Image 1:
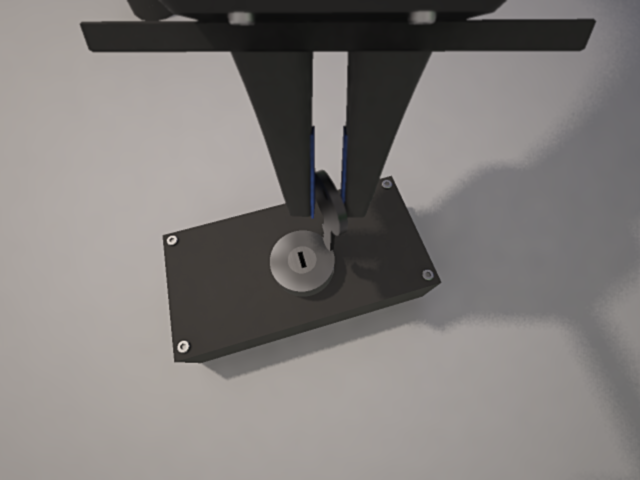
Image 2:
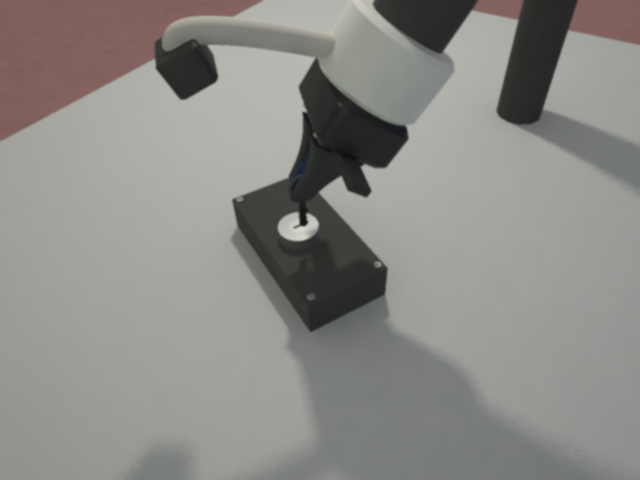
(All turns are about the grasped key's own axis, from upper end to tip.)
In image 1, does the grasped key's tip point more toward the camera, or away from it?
Away
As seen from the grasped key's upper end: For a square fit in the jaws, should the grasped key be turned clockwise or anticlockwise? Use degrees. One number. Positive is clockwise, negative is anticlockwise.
26.5
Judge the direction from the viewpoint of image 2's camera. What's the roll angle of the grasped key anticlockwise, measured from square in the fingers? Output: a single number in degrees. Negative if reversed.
26.5
